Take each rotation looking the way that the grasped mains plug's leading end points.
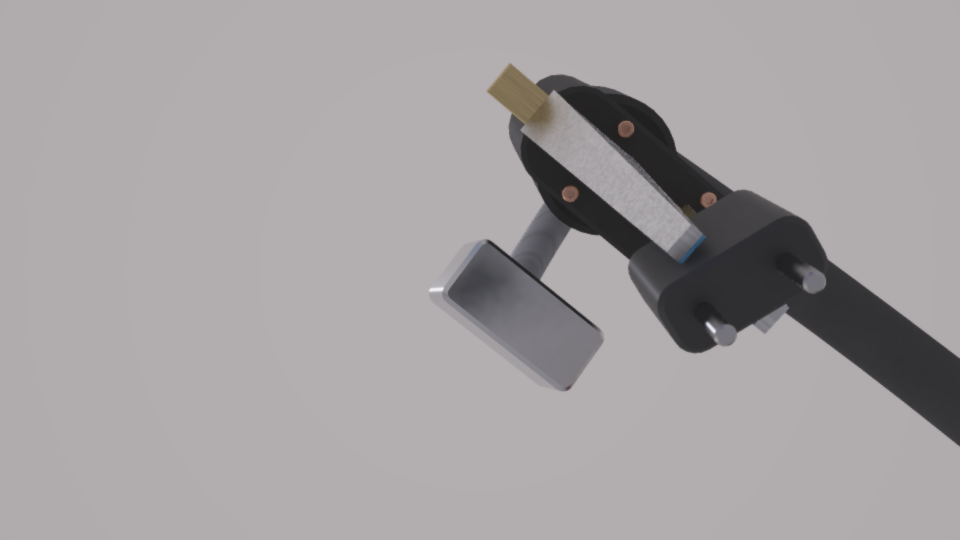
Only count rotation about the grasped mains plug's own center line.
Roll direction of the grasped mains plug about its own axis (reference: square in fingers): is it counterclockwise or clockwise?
Counterclockwise
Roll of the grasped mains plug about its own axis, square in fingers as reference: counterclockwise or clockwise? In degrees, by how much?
18.1 deg counterclockwise
